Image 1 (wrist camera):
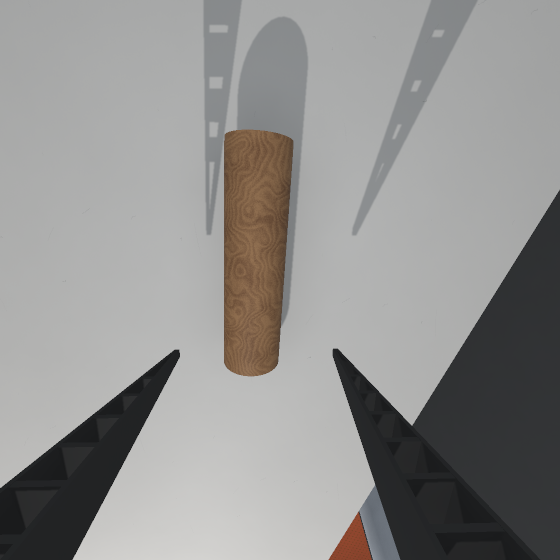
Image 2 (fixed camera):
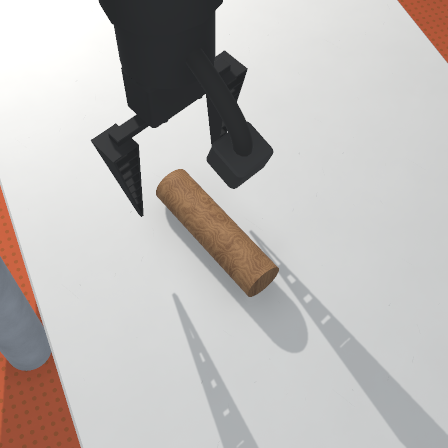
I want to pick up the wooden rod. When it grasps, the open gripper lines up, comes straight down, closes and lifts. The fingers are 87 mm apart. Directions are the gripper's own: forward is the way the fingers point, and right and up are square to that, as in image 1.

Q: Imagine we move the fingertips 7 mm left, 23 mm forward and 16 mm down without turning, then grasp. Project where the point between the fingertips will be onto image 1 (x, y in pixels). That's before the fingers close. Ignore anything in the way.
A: [248, 354]

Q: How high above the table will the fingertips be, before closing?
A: 18 mm

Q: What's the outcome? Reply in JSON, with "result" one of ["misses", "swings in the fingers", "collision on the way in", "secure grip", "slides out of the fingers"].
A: {"result": "secure grip"}

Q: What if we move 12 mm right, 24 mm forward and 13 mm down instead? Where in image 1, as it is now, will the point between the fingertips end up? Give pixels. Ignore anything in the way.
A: [276, 349]

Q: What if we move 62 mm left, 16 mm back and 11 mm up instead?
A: [127, 351]

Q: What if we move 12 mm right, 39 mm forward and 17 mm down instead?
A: [277, 342]

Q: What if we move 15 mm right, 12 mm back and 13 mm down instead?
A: [282, 385]

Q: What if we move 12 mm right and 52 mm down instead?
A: [278, 425]

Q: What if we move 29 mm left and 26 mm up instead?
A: [202, 311]
